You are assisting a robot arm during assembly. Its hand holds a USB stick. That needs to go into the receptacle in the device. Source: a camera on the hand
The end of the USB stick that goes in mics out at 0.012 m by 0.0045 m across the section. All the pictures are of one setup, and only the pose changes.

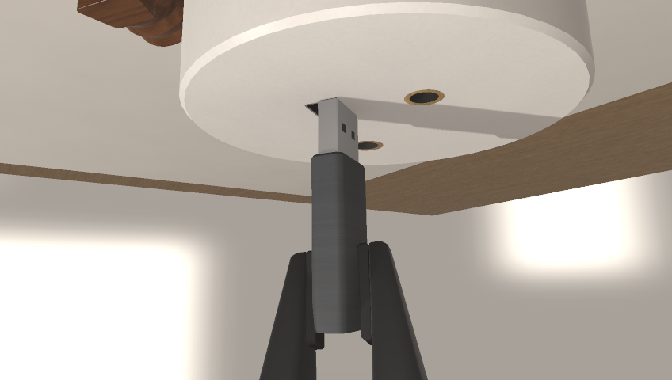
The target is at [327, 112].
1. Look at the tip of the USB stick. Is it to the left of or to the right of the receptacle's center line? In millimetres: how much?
Right, 2.4 mm
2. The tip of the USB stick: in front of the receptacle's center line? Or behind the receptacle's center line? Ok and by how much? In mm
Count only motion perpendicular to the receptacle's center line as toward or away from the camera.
In front, 3.2 mm
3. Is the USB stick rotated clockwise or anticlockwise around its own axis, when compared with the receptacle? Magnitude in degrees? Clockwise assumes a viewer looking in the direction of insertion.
Anticlockwise, 1°

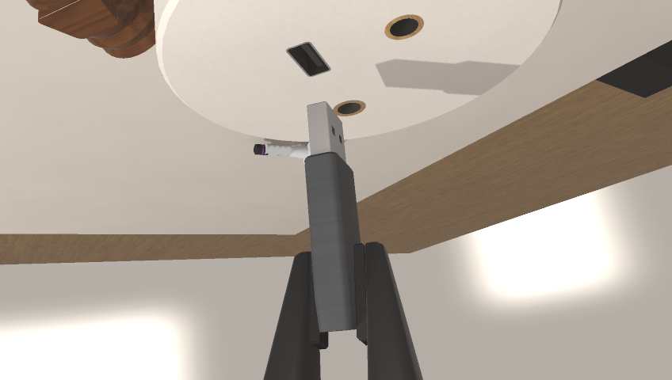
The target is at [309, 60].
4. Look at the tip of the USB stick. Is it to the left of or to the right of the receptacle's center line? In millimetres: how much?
Right, 1.6 mm
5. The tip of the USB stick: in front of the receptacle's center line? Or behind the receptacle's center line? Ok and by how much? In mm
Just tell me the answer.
Behind, 4.4 mm
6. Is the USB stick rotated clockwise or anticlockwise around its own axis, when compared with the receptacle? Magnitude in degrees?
Clockwise, 3°

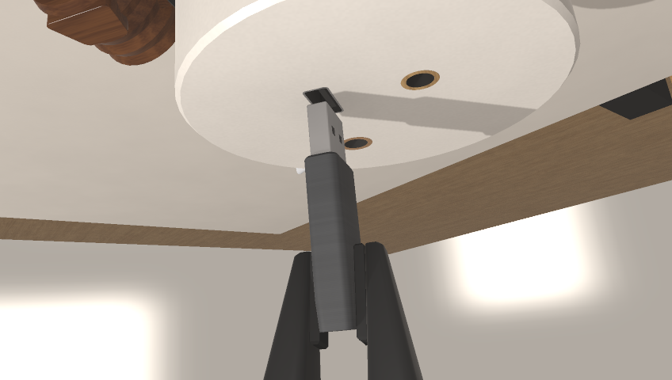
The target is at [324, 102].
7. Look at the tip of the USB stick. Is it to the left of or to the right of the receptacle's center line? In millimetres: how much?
0.0 mm
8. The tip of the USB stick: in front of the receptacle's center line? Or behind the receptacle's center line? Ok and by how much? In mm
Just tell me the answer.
0.0 mm
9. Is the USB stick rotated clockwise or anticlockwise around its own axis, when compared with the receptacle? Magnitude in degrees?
0°

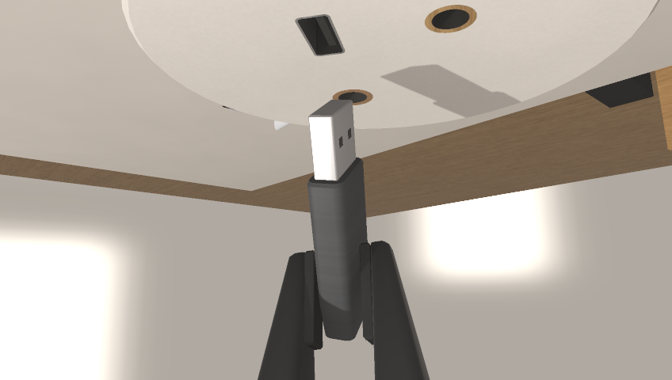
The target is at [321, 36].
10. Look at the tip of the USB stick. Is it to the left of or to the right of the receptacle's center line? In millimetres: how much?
Right, 1.6 mm
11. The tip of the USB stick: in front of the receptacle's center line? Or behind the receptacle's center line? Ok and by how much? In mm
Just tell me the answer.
Behind, 6.0 mm
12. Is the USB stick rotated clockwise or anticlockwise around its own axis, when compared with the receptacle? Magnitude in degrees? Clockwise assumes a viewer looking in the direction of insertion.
Anticlockwise, 7°

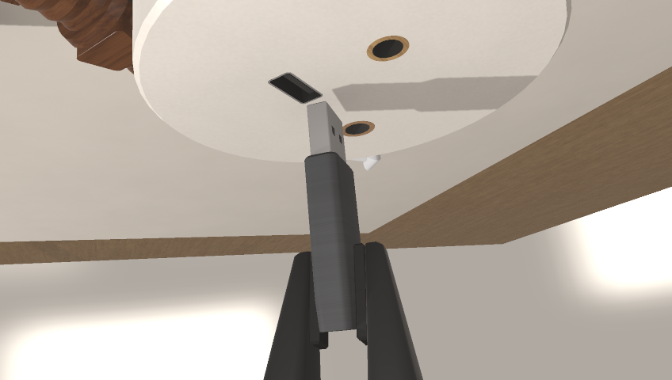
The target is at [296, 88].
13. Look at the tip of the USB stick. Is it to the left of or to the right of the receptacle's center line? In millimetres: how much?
Right, 5.6 mm
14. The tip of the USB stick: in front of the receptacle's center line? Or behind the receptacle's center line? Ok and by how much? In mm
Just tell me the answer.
Behind, 6.0 mm
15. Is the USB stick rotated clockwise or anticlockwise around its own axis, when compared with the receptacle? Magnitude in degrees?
Clockwise, 13°

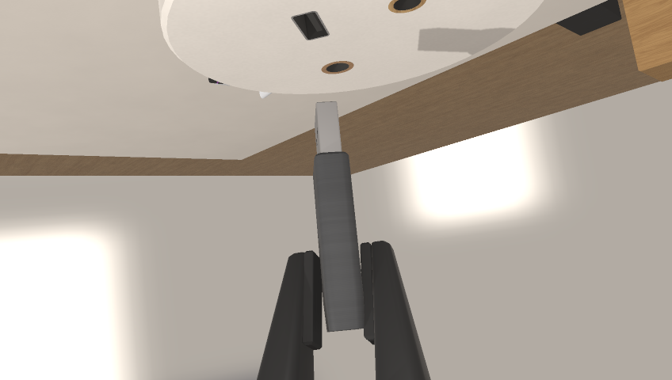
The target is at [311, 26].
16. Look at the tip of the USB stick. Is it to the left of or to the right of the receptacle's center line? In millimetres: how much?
Right, 0.3 mm
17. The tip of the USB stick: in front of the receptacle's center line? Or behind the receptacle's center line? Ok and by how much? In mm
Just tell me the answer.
Behind, 1.5 mm
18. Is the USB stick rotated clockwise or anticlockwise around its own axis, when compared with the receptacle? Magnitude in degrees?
Clockwise, 18°

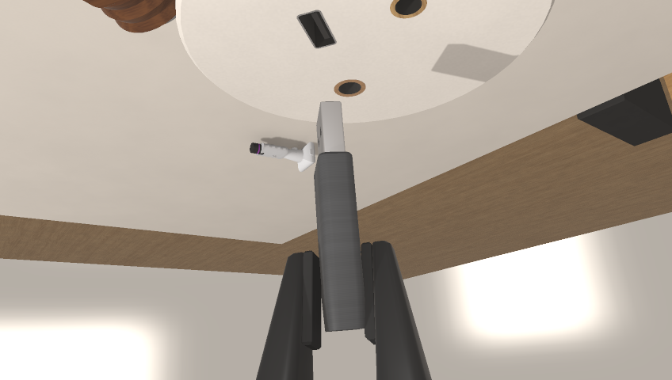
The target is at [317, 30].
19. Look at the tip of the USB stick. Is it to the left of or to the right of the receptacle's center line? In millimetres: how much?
Right, 1.1 mm
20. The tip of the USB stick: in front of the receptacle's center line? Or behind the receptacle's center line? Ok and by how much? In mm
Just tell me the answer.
Behind, 1.3 mm
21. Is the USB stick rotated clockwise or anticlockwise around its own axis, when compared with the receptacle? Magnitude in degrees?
Clockwise, 24°

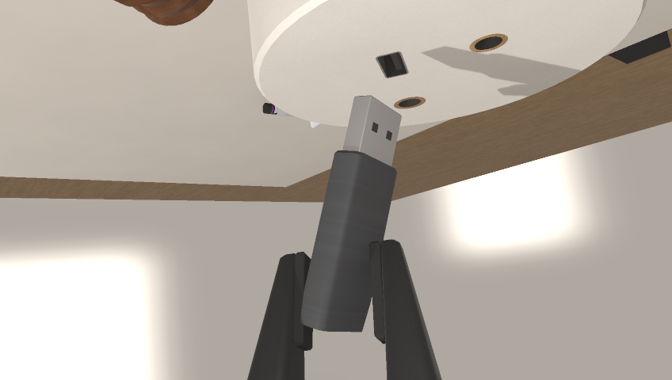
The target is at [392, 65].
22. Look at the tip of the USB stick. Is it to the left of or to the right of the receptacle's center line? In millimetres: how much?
Left, 4.3 mm
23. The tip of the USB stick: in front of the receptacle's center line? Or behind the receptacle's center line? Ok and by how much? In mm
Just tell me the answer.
In front, 9.6 mm
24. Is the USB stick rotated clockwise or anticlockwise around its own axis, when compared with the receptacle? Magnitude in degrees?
Anticlockwise, 23°
